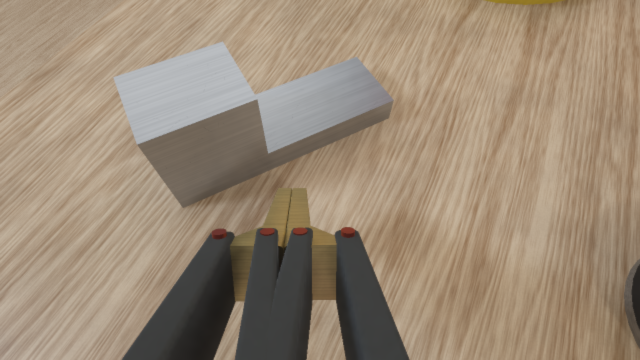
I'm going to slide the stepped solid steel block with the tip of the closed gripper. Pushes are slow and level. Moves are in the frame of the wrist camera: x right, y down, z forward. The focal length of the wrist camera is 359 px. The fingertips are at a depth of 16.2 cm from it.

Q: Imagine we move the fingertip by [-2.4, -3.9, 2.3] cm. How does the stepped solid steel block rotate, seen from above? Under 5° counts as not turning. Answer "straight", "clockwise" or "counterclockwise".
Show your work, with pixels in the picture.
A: The push goes from [292, 209] to [250, 129].
In the picture, it goes mostly up.
The center of mass is at [241, 122]. Projected to the push's height, it's at [238, 111].
The push's line passes through the center of mass.
Pushing up, through the center of mass, slides it with almost no turn.
Answer: straight
